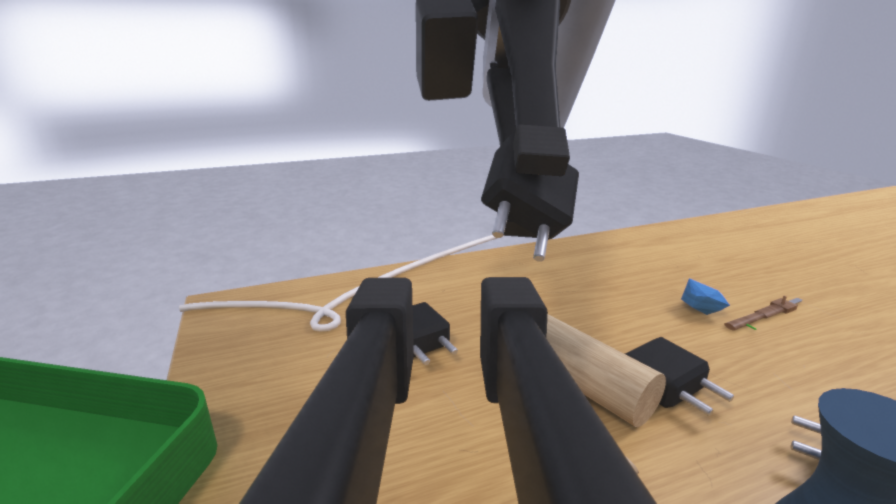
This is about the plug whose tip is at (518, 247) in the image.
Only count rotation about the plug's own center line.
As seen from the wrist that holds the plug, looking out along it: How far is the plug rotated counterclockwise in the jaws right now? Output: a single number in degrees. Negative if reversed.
25

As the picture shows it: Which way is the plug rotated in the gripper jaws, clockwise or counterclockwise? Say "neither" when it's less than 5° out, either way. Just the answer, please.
Clockwise
